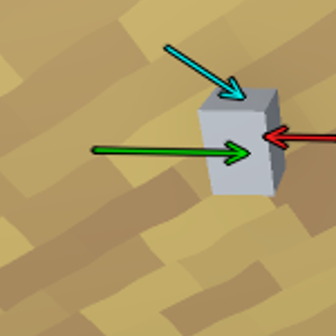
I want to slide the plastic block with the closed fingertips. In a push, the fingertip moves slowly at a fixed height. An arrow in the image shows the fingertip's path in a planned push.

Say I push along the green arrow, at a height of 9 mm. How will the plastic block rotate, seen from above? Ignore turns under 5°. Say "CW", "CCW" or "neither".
CCW
